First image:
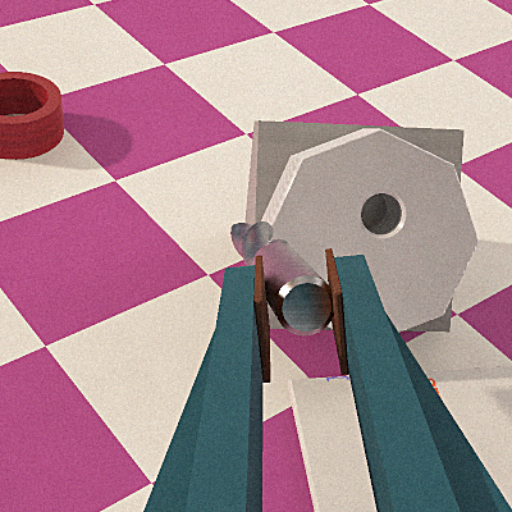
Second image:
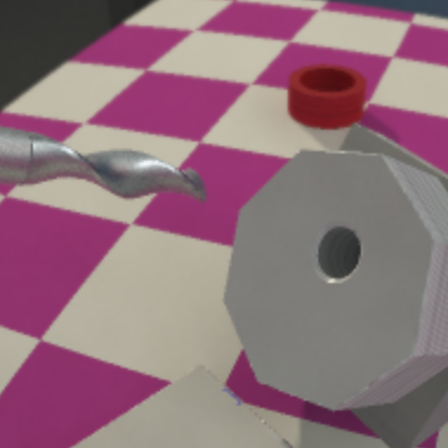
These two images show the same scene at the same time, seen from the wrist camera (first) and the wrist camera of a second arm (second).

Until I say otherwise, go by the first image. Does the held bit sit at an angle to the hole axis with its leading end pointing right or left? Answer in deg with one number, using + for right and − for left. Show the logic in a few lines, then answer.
Leading end at (250, 233)
50 mm back along its center line: (283, 276)
If it were straight, that would be at (273, 263)
The difference has a component of 10.0 px right
At about 5.6 px/mm, that's 10.0 / 5.6 = 1.8 mm
Its back end leans asin(1.8 / 50) = 2° that way, so its leading end points left
So: -2
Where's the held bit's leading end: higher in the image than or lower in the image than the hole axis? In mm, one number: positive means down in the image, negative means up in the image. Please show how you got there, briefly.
Leading end at (250, 233), hole at (382, 214)
Gap along the axis ≈ 10.1 mm
Pushed straight in, it lands at (247, 229)
Its miss has a component of 13.1 px down in the image
Scale that way ≈ 4.14 px/mm
Offset = 13.1 / 4.14 = 3.2 mm
So: +3.2
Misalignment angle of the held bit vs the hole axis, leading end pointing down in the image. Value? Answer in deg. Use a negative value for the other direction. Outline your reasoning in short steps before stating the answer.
Leading end at (250, 233)
50 mm back along its center line: (283, 276)
If it were straight, that would be at (273, 263)
The difference has a component of 13.2 px down in the image
At about 5.57 px/mm, that's 13.2 / 5.57 = 2.4 mm
Its back end leans asin(2.4 / 50) = 3° that way, so its leading end points up in the image
So: -3
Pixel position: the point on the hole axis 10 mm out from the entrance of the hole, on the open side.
(391, 218)
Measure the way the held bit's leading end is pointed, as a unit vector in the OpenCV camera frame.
[-0.16, -0.21, 0.96]
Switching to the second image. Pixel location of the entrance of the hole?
(335, 252)
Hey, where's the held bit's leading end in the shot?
(195, 185)
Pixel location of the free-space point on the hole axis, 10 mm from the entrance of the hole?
(302, 246)
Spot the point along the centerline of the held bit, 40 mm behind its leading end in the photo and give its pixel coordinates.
(26, 159)
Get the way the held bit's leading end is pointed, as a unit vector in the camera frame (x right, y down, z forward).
[0.61, 0.04, 0.79]
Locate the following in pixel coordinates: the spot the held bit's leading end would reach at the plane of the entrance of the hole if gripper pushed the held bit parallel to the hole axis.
(229, 193)
